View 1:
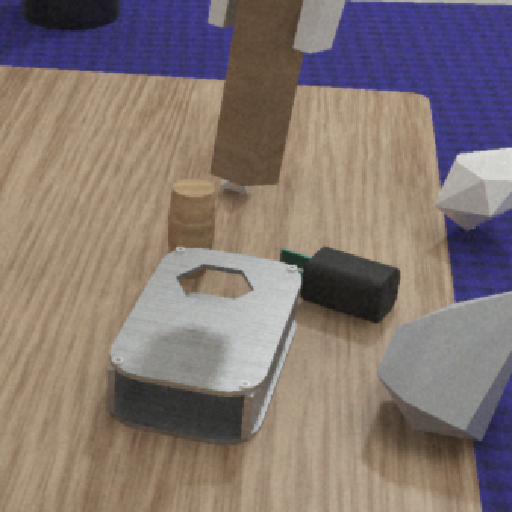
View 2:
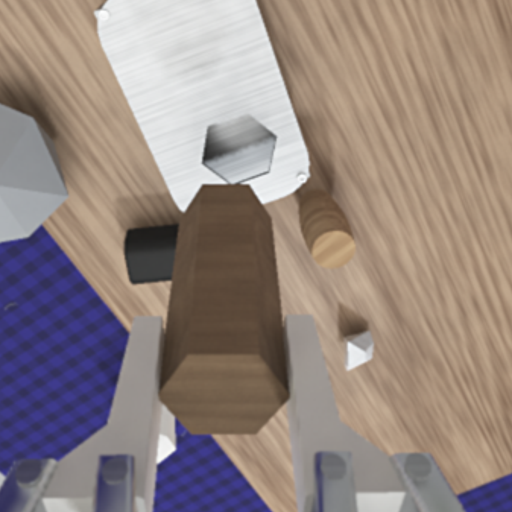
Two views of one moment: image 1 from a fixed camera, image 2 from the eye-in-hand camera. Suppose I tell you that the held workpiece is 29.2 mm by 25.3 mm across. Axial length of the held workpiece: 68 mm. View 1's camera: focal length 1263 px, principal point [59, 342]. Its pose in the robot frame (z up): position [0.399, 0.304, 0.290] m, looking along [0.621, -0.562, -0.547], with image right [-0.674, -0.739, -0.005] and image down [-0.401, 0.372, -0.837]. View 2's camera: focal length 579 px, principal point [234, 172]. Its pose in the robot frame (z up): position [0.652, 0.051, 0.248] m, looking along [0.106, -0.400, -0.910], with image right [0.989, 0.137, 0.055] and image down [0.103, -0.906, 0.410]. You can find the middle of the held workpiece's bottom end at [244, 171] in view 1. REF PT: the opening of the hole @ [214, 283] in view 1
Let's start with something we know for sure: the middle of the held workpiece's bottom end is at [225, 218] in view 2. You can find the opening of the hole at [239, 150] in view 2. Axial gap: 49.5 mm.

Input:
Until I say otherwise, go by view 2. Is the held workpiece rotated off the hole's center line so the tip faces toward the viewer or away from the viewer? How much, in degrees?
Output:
5° toward
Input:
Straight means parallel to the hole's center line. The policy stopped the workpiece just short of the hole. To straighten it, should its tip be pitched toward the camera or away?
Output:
Its tip should be pitched away from the camera.
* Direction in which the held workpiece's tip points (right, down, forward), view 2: [-0.01, -0.49, 0.87]
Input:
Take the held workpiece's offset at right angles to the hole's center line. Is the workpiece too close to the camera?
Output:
No.
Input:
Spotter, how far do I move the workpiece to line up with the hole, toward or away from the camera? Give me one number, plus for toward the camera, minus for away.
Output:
+2 mm
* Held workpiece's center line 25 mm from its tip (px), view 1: [255, 107]
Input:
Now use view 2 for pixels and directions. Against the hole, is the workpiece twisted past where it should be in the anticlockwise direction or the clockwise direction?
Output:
clockwise
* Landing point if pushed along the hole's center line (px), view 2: [220, 158]
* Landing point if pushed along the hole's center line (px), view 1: [235, 285]
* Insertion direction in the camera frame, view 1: [0.01, 0.84, 0.55]
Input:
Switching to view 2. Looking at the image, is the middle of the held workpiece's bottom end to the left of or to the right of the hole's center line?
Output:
Left
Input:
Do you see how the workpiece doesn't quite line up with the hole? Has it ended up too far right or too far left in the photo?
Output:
It's ended up too far left.
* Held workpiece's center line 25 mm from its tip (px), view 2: [225, 268]
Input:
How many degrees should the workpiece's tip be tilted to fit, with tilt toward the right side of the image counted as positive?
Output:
-3°
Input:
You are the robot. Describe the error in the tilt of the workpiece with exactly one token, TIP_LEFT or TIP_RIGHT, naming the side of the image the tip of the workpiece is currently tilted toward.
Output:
TIP_RIGHT
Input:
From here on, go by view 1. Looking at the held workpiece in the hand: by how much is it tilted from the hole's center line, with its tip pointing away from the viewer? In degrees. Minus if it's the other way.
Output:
-3
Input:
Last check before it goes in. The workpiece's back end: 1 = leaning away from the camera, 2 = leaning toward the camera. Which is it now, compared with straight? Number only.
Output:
1
